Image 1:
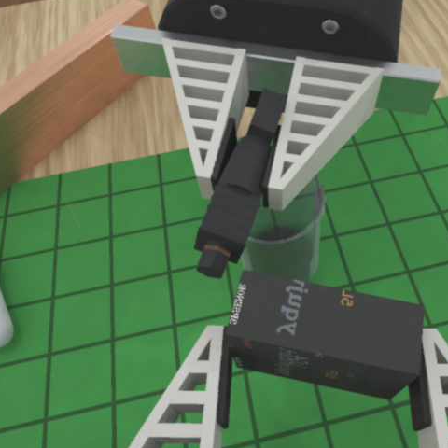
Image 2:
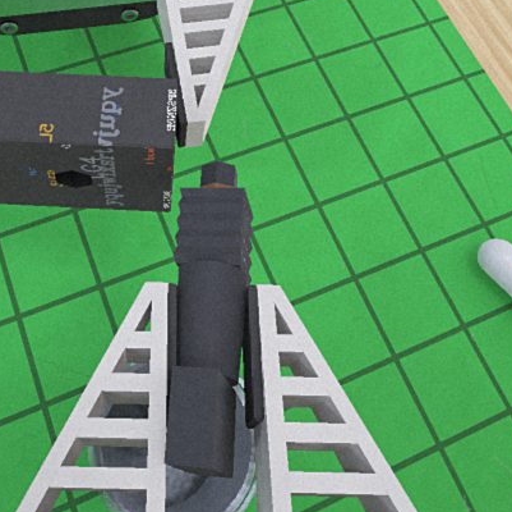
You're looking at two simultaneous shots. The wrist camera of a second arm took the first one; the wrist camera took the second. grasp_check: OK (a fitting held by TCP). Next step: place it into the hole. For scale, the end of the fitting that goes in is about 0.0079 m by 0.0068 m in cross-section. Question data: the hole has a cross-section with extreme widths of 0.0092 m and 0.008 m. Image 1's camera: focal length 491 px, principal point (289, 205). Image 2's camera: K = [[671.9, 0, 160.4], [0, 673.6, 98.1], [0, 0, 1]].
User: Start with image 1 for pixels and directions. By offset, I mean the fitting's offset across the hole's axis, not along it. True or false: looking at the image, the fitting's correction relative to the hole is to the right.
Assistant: True

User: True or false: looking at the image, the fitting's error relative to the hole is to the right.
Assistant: False

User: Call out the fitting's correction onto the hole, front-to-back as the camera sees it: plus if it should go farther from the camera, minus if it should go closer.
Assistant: +6.0 mm

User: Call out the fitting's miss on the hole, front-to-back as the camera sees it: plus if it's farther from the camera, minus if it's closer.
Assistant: -6.0 mm

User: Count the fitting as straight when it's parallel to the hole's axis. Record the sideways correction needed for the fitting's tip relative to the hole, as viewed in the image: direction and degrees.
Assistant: Right, 3°

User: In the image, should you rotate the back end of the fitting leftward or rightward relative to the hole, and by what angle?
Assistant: Leftward, 3°

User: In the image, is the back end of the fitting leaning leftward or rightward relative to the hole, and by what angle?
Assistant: Rightward, 3°
